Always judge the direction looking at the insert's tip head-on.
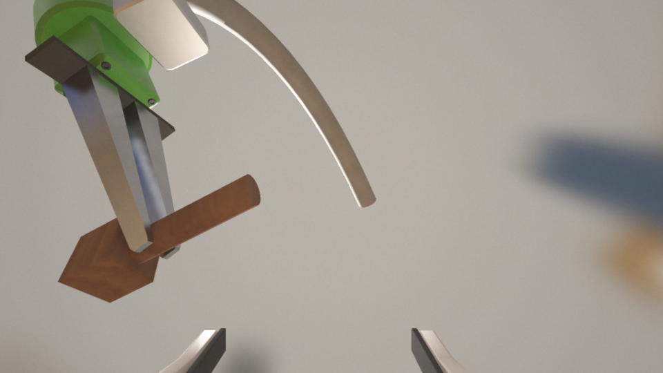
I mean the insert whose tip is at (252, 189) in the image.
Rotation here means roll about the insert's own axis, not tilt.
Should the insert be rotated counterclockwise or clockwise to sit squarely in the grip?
counterclockwise
